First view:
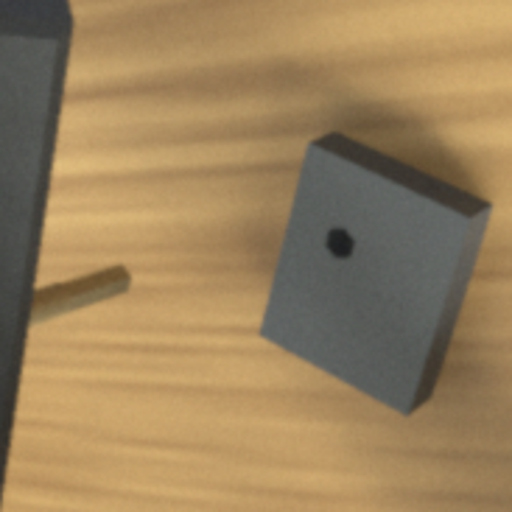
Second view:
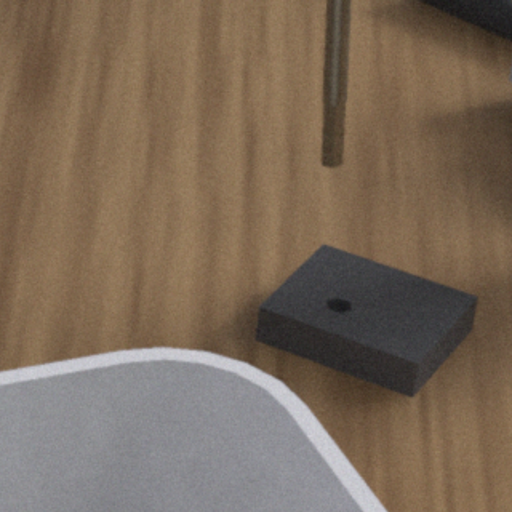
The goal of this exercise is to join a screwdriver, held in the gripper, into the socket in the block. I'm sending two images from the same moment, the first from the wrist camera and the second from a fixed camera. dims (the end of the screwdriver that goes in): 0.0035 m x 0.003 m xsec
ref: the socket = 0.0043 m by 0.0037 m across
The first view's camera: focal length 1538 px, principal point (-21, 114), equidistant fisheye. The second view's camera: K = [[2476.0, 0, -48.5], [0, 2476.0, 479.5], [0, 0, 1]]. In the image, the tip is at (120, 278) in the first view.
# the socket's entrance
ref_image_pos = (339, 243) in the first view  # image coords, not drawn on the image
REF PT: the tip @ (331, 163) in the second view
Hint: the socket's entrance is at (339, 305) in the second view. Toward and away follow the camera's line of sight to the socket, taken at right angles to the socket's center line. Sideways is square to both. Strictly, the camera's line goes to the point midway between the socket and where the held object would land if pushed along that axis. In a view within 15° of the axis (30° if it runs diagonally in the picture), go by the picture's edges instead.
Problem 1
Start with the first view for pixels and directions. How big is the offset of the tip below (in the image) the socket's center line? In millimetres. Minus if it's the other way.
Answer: -7.4
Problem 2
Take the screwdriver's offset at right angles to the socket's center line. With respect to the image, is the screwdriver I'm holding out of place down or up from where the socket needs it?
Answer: up
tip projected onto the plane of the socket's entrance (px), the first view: (273, 207)
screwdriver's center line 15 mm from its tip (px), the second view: (335, 68)
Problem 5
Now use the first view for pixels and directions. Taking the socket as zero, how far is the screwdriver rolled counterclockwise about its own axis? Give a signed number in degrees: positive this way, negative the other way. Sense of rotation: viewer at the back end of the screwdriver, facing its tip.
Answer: +2
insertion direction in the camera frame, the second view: [-0.02, 0.79, 0.61]
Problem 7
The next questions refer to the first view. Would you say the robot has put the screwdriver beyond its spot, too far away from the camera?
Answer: Yes
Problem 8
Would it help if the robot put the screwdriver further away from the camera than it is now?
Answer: No
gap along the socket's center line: 29.7 mm
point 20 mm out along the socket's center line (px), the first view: (245, 293)
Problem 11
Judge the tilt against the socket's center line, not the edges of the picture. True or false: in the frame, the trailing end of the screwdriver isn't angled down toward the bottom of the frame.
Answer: True
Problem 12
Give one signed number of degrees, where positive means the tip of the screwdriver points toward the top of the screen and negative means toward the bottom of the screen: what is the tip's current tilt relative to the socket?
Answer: -3
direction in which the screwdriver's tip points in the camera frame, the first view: [0.67, -0.13, 0.73]
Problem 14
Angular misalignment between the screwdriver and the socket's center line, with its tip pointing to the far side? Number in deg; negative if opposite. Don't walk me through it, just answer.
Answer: +3
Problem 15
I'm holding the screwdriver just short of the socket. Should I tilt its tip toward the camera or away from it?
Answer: Toward the camera.
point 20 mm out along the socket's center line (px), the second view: (355, 193)
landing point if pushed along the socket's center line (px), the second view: (308, 334)
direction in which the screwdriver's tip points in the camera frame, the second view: [0.05, 0.82, 0.57]
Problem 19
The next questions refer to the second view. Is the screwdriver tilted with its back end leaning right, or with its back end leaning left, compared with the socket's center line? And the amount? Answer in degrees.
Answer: 4° left
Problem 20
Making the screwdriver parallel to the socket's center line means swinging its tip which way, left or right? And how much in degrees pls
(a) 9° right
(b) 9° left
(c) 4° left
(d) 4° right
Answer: c
